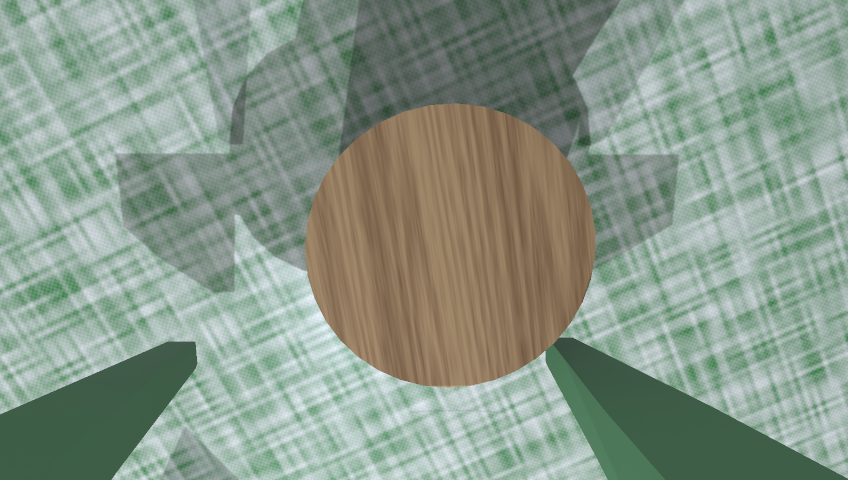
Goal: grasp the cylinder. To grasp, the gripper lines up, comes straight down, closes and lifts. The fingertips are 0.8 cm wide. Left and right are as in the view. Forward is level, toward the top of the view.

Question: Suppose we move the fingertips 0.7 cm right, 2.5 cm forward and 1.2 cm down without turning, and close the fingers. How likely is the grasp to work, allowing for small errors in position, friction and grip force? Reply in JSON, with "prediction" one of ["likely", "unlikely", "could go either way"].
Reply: {"prediction": "could go either way"}

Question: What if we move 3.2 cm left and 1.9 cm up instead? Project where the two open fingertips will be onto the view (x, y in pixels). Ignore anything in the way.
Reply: (26, 388) and (433, 382)

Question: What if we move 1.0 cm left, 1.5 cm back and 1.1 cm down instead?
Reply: (179, 387) and (500, 382)
